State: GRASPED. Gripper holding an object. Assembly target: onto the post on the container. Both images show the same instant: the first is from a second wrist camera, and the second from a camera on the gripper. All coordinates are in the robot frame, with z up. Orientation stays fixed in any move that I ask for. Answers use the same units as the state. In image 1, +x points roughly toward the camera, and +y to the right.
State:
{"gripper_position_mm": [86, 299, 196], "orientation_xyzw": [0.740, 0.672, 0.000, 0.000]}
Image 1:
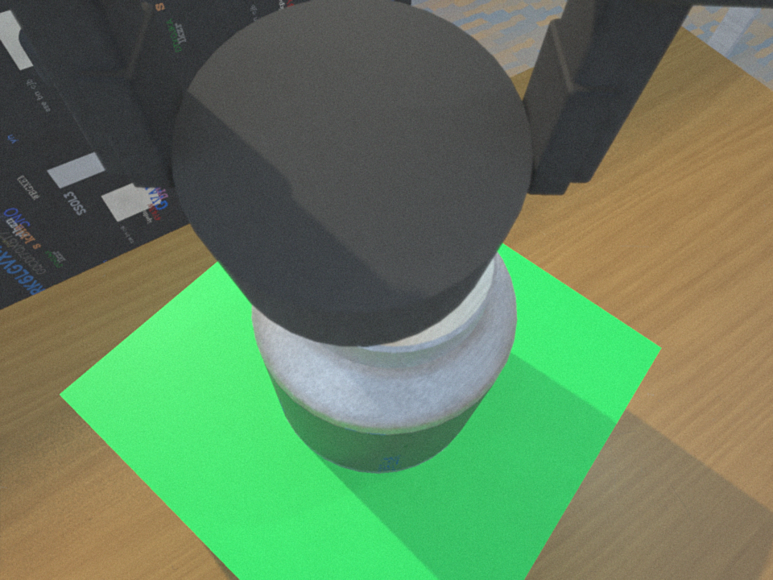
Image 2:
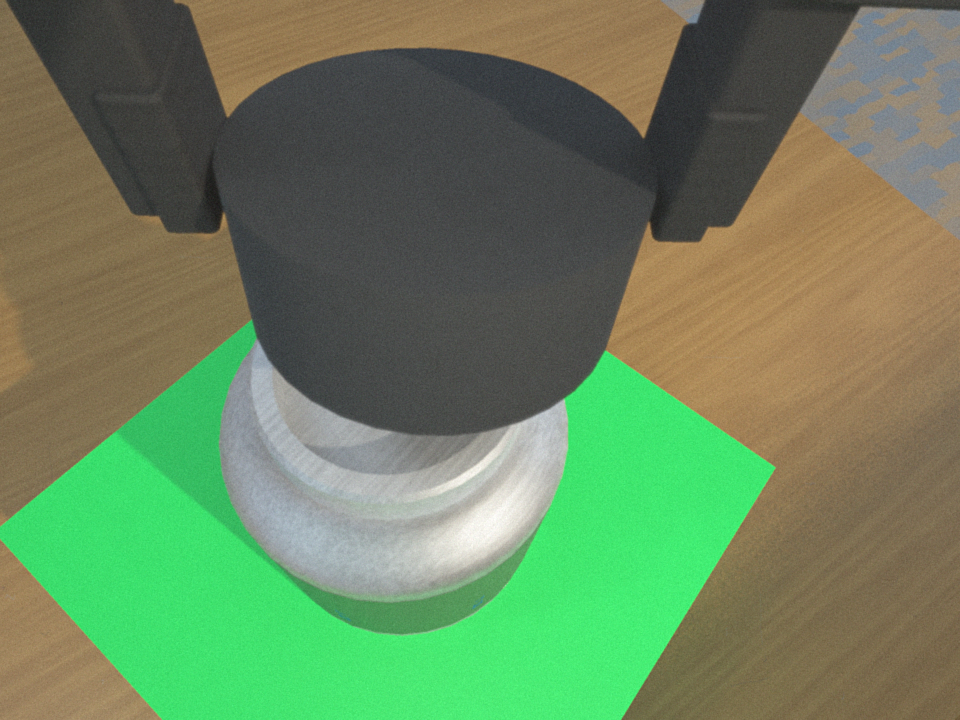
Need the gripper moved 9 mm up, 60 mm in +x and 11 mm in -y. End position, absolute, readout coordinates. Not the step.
[146, 288, 205]

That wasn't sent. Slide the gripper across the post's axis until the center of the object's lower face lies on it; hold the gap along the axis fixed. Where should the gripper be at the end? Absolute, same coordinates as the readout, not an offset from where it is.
[84, 308, 196]
